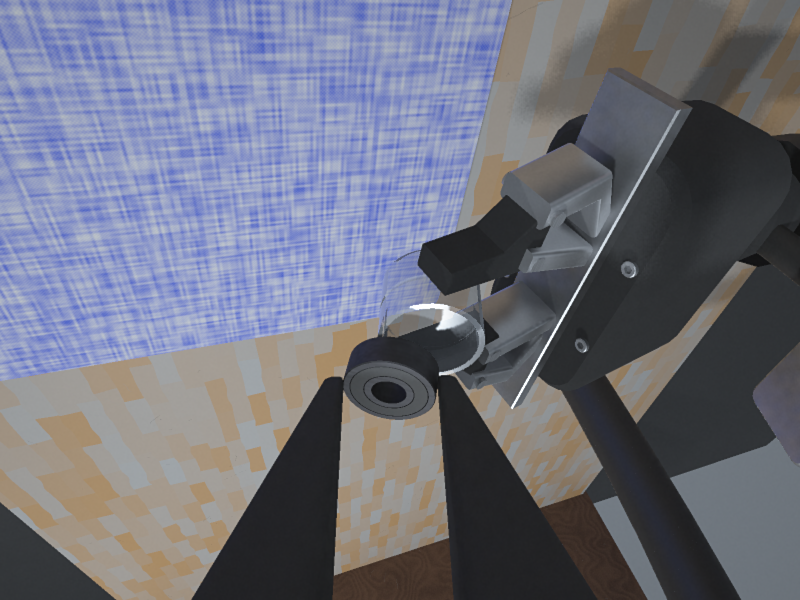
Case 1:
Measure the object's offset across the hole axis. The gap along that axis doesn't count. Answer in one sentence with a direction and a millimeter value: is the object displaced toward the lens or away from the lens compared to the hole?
It is displaced 9.4 mm away from the lens.
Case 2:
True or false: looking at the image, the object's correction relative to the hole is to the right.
True
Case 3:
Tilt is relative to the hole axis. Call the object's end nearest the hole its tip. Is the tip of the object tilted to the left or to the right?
The tip is tilted to the right.
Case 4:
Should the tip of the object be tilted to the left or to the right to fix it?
The tip should be tilted to the left.
